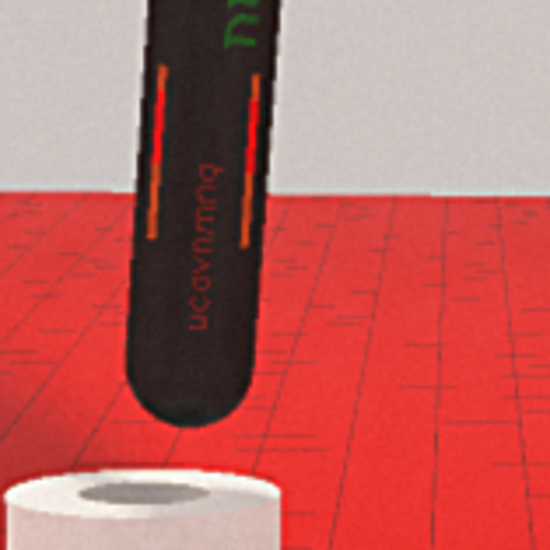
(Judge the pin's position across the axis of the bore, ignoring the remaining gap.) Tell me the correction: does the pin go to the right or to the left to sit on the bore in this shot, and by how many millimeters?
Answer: To the left, 3.7 millimeters

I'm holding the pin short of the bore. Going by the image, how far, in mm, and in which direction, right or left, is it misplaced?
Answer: 3.7 mm, right

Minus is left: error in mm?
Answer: 3.7 mm

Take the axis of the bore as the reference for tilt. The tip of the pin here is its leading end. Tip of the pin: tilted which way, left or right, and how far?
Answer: 5.2° to the left

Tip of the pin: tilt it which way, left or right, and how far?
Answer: 5.2° to the right
